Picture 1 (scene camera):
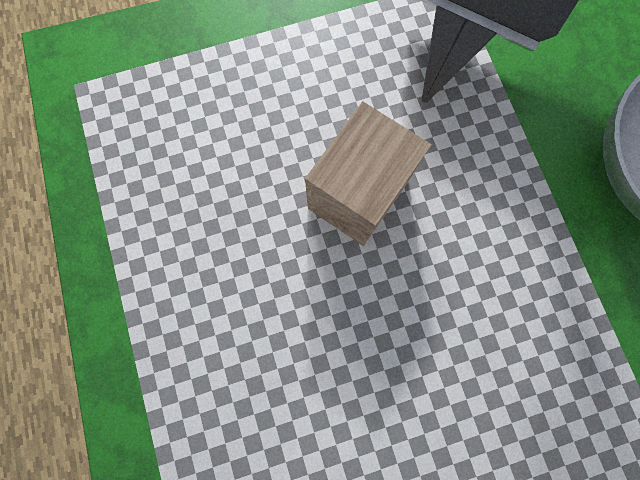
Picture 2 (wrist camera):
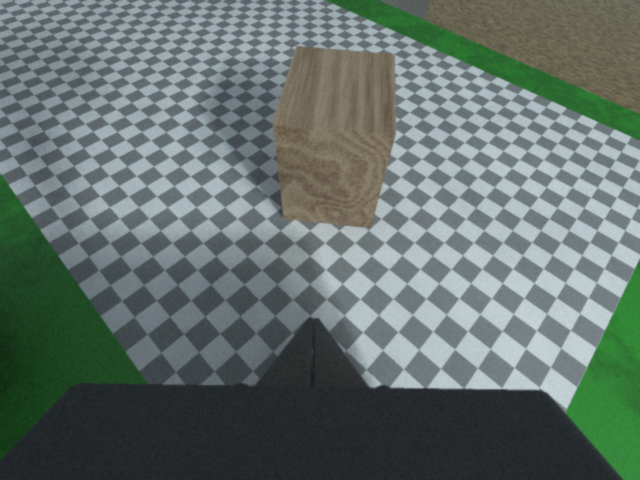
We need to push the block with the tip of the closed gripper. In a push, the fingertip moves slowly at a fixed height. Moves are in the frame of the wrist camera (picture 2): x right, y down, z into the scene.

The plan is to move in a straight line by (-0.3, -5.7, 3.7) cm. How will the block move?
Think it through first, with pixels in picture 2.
The push goes from (313, 322) to (310, 204).
In picture 2, it goes mostly up.
The center of mass is at (335, 142). Projected to the push's height, it's at (332, 178).
The push's line passes left of the center of mass.
Pushing up, left of the center of mass, turns it clockwise.
Answer: It slides, and turns clockwise by about 5° (seen from above).
